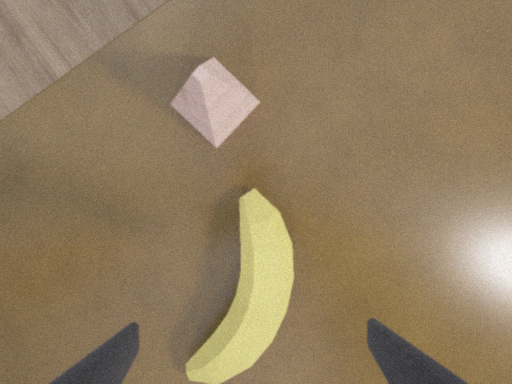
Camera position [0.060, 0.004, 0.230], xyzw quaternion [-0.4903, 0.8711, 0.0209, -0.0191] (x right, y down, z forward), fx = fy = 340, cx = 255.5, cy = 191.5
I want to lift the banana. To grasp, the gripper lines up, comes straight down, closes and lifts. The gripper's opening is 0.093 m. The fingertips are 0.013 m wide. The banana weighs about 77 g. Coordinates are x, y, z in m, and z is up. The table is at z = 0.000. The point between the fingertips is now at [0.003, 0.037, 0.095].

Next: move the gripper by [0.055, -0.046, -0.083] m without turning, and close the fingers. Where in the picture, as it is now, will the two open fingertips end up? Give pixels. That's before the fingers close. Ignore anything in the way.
[196, 166] and [341, 164]

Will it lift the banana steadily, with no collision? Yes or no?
No
